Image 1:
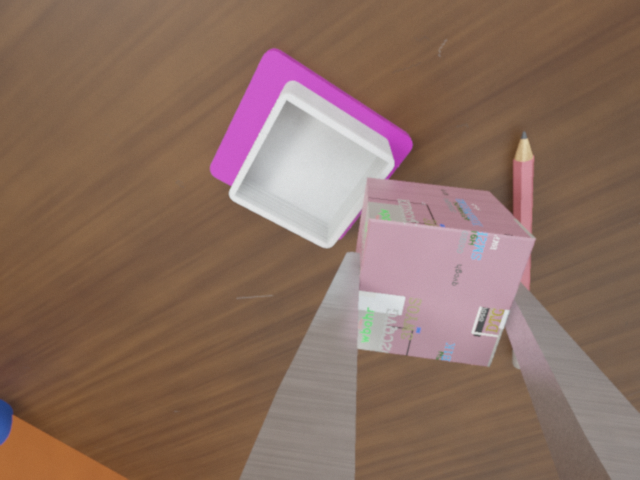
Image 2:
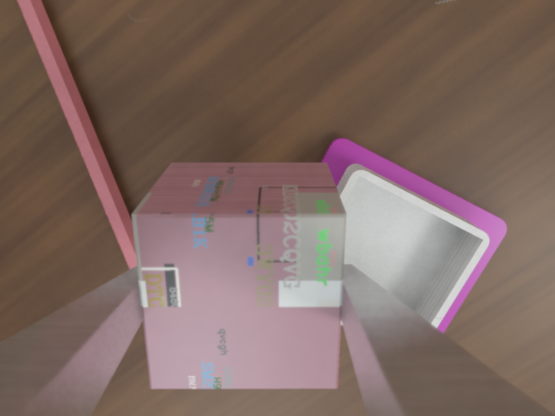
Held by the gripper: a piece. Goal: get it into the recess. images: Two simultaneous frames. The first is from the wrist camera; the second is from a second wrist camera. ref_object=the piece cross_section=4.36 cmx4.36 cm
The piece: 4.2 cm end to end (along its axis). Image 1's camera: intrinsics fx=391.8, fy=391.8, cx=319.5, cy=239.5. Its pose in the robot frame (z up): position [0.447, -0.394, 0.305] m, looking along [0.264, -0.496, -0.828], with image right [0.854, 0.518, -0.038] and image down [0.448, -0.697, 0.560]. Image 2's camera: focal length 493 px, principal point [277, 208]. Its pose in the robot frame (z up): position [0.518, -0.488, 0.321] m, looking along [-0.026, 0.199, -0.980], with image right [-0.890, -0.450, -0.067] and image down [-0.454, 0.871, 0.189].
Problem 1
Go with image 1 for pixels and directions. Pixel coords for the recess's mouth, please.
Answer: [309, 179]
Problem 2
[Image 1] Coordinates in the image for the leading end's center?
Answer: [415, 238]
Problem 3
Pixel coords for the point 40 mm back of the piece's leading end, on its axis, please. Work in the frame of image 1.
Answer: [432, 295]
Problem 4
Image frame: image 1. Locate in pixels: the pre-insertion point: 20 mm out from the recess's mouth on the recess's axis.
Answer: [305, 204]
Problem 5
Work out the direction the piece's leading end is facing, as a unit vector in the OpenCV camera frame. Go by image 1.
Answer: [0.10, -0.41, 0.91]
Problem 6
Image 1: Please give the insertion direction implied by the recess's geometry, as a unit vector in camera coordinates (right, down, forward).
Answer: [0.04, -0.56, 0.83]
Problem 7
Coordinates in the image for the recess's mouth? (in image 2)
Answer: [386, 267]
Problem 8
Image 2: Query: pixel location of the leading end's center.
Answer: [250, 233]
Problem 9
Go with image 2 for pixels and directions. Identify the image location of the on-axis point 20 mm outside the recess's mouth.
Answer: [397, 289]
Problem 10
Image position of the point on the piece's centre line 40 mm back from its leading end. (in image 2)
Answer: [242, 304]
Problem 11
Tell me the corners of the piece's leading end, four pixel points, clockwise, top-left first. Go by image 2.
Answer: [173, 164], [324, 163], [320, 296], [183, 296]
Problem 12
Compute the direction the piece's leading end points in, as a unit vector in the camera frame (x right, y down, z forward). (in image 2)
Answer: [0.00, -0.34, 0.94]
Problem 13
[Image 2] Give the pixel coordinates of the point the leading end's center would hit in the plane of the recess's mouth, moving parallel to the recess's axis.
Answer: [255, 223]
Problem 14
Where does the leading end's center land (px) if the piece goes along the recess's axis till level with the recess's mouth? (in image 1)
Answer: [410, 219]
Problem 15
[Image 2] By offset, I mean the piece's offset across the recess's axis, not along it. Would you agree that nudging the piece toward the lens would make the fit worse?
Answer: Yes
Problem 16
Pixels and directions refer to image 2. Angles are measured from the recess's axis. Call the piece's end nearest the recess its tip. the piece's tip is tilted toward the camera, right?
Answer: yes
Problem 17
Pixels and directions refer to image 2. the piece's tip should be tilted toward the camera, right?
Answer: no
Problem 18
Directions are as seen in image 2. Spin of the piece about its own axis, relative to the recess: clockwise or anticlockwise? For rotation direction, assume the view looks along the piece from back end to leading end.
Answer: anticlockwise
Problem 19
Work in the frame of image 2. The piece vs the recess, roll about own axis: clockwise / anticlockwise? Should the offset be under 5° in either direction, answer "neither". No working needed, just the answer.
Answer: anticlockwise
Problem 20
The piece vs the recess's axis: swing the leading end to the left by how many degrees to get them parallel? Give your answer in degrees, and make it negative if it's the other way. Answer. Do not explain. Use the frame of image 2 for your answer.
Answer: -3
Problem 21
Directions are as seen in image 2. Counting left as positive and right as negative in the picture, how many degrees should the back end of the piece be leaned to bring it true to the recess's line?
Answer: 3°
